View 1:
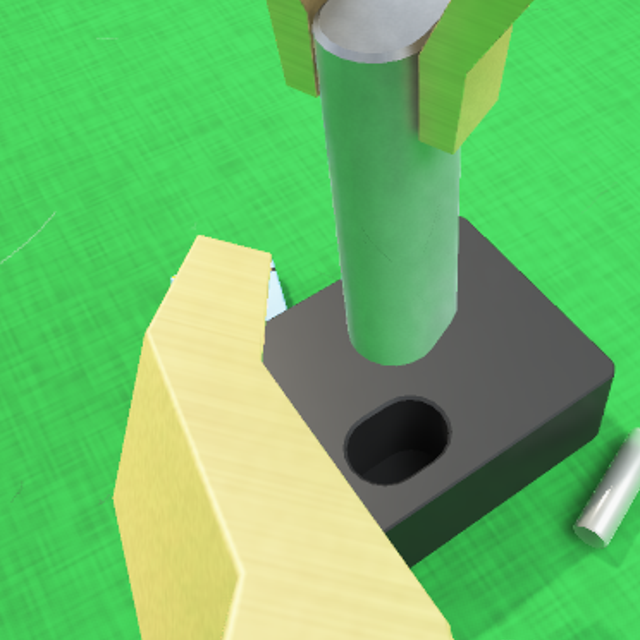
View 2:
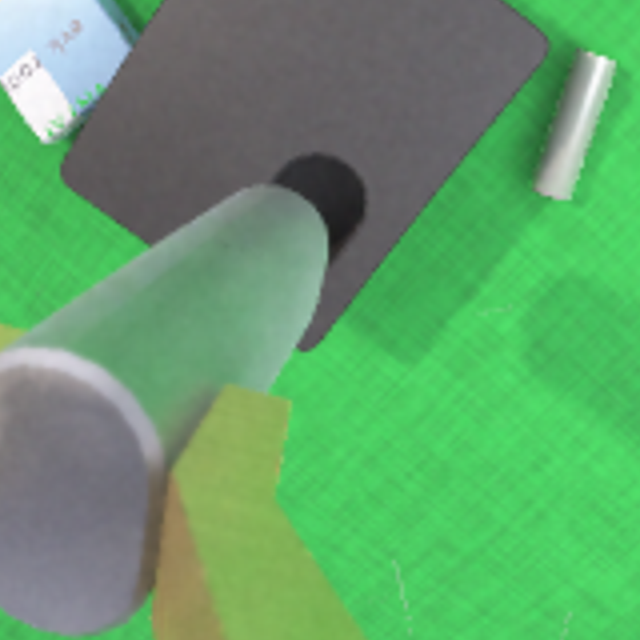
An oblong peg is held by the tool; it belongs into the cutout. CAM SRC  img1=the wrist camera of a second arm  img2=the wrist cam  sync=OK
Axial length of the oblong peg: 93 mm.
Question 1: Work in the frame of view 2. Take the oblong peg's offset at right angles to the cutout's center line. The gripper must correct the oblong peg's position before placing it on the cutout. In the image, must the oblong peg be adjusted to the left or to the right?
To the left

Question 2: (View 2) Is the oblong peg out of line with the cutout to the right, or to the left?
right

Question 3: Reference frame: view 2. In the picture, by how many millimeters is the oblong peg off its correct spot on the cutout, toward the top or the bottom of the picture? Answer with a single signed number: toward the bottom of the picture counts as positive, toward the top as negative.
-2.7 mm

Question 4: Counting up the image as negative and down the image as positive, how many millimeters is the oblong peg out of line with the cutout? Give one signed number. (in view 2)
-2.7 mm

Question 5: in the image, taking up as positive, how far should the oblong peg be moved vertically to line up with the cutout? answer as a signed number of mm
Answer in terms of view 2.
-2.7 mm

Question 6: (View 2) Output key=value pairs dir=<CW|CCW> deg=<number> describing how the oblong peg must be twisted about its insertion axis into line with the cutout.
dir=CW deg=22

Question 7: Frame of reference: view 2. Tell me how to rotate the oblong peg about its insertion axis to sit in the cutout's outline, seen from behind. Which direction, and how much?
Clockwise, 22 degrees
